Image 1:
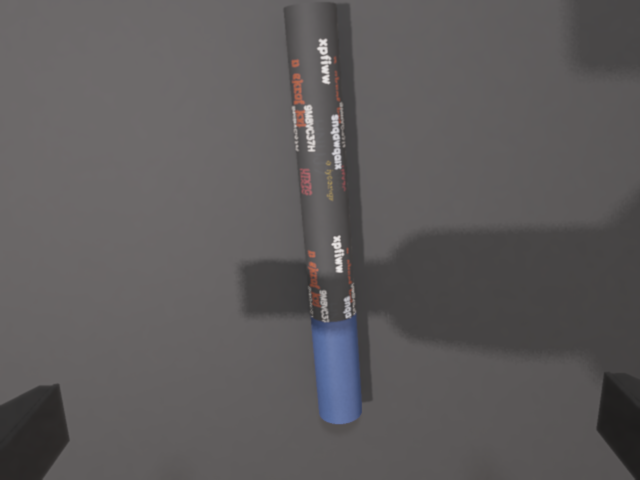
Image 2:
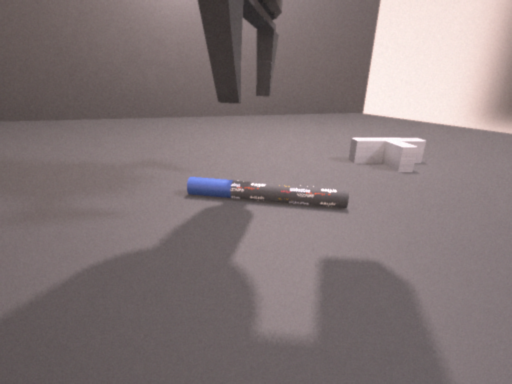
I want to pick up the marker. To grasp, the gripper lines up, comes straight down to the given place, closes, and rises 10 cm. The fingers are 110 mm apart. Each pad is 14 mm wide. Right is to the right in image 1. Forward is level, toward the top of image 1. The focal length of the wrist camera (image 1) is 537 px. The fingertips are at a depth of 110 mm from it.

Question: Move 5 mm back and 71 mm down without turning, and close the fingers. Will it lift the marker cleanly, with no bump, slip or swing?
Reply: No

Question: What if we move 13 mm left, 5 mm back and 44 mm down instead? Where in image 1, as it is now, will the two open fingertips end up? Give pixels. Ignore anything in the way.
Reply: (91, 338) and (473, 329)

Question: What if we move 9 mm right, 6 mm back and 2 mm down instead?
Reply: (114, 430) and (633, 419)
